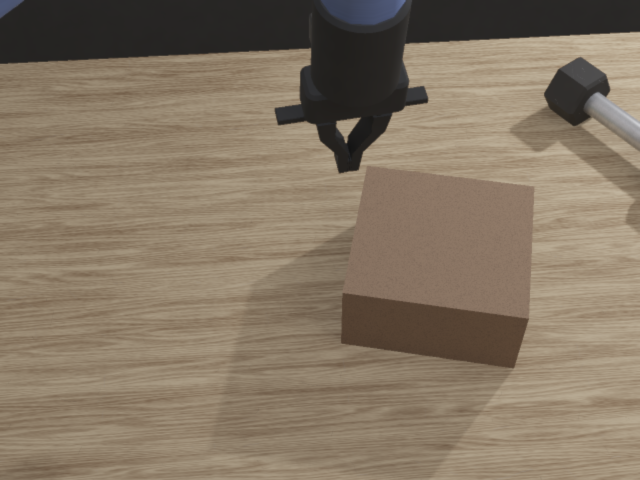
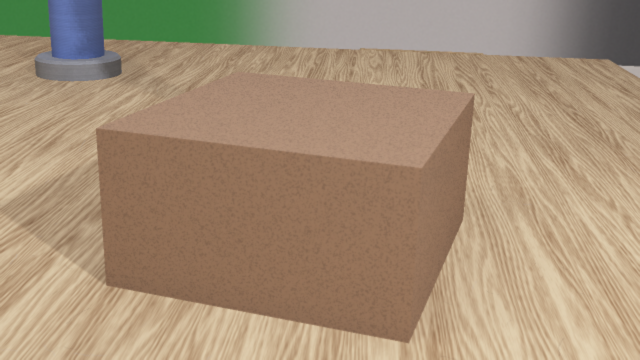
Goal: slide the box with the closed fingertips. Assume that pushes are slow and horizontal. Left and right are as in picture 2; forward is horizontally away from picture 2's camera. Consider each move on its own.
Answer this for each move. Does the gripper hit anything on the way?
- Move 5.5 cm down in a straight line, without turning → No.
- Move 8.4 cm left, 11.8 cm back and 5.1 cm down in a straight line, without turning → No.
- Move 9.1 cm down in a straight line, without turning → Yes.
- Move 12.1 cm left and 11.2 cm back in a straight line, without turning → No.
